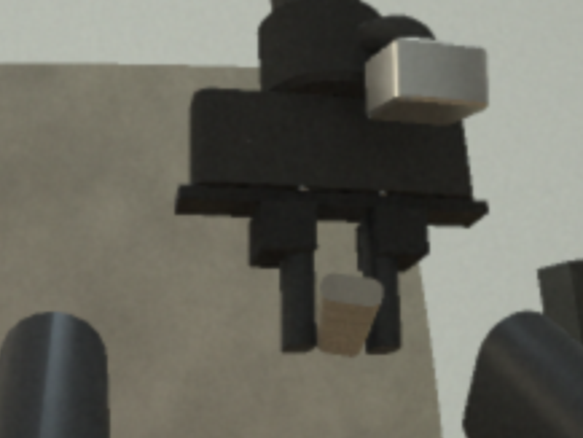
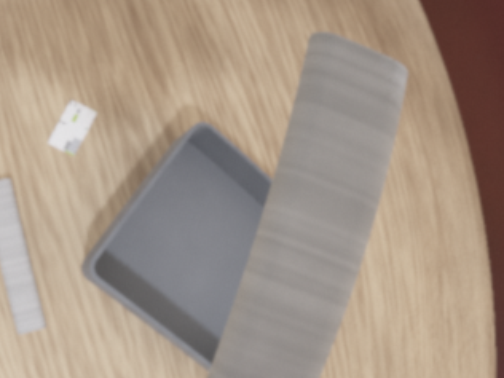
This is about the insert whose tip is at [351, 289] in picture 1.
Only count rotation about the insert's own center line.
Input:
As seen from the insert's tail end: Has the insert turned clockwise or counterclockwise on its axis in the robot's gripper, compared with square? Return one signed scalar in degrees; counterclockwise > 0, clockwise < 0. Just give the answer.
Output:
11
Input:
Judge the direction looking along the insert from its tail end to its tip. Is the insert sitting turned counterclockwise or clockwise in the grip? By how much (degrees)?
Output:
11 degrees counterclockwise
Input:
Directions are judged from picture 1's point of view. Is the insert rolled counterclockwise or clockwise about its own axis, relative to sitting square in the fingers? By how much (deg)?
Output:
11 degrees clockwise
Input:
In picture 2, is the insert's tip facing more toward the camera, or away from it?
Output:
Away
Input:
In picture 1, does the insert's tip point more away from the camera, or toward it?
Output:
Toward
